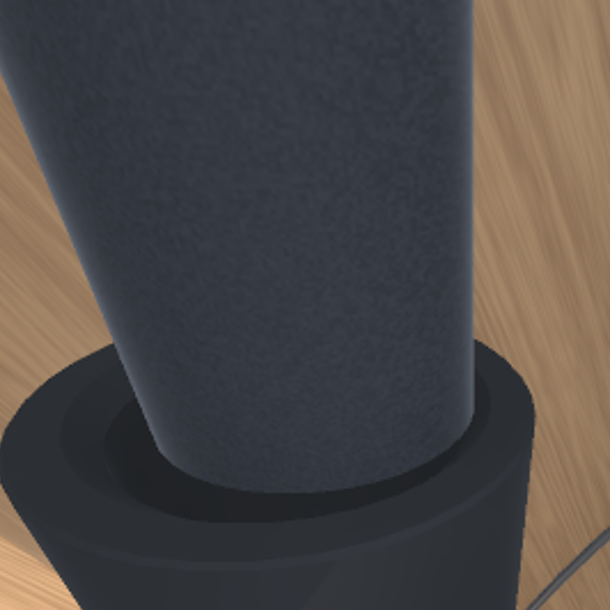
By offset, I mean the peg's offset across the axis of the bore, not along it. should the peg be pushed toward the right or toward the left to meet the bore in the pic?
toward the left
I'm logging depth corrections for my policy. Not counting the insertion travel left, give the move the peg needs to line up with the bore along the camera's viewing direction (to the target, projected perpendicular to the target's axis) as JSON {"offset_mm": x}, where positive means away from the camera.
{"offset_mm": 3}
